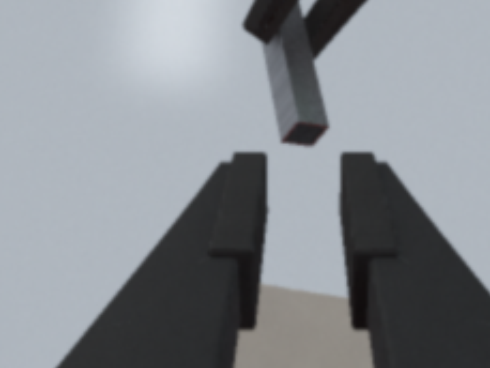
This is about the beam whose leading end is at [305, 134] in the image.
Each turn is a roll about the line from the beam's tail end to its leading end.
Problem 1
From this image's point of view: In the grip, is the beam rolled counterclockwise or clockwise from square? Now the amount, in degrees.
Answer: counterclockwise, 23.7°
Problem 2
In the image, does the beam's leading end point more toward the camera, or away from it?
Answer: toward
